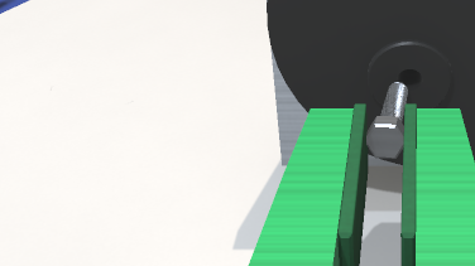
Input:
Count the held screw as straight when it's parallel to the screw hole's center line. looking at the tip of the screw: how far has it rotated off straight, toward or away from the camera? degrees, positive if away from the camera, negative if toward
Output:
+10°

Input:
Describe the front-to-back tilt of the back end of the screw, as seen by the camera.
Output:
Leaning toward the camera

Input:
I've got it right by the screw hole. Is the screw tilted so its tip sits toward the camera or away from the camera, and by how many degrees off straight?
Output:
Tip away from the camera, 10°

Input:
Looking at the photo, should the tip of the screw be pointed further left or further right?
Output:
It should be pointed further left.

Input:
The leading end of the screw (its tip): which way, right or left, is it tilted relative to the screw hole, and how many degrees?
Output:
Right, 4°

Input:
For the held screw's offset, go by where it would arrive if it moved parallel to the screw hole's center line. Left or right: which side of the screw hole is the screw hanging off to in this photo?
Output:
left

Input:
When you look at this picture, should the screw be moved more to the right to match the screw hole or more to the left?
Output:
right

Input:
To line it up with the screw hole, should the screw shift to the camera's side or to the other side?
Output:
the camera's side
